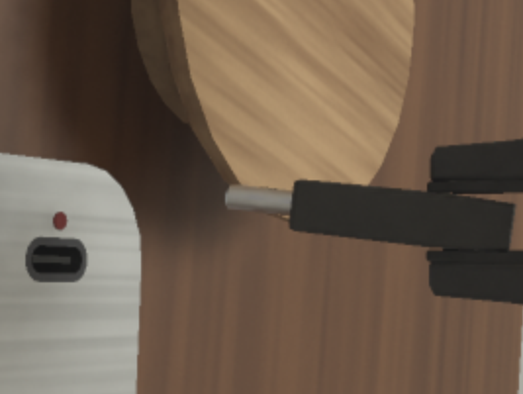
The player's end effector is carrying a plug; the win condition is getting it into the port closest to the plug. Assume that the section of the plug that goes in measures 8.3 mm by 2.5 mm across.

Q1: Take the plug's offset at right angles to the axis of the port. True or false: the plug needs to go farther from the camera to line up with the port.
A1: False

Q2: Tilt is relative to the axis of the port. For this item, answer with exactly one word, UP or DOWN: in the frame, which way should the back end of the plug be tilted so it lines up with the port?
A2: UP

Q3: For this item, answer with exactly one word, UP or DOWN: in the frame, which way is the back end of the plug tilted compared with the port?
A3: DOWN

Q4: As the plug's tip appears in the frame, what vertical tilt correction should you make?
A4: Tip tilted down

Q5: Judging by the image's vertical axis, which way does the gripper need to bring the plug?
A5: Down

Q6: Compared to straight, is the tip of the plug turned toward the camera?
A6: Yes

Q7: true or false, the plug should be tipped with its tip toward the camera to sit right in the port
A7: false

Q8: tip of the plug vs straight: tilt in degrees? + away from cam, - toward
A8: -18°
